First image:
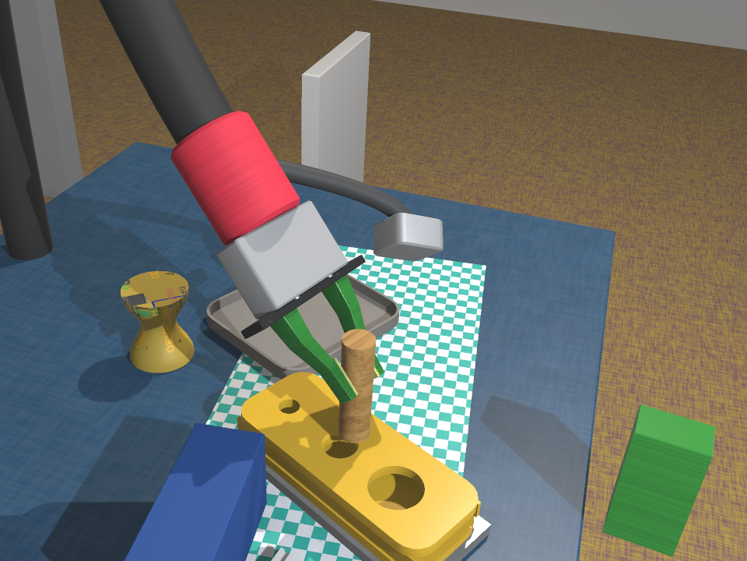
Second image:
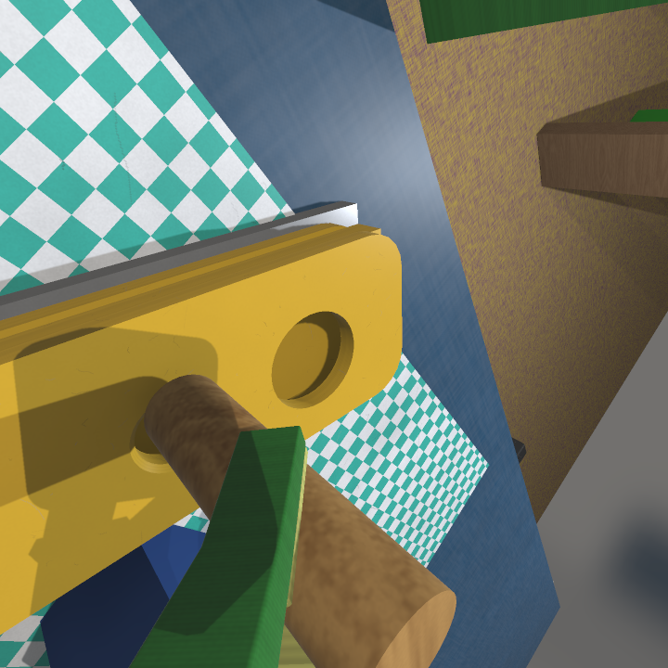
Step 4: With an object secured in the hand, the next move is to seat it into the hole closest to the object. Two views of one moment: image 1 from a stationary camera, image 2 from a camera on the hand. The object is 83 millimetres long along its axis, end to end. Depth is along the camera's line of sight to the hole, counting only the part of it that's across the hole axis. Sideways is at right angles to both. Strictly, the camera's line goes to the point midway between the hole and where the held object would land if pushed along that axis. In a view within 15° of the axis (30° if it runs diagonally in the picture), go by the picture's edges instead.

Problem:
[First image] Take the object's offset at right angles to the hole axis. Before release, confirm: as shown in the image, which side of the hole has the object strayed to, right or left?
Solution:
Right
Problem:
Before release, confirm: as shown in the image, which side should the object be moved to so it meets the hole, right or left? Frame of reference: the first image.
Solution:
Left
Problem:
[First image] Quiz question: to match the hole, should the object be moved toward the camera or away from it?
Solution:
Toward it
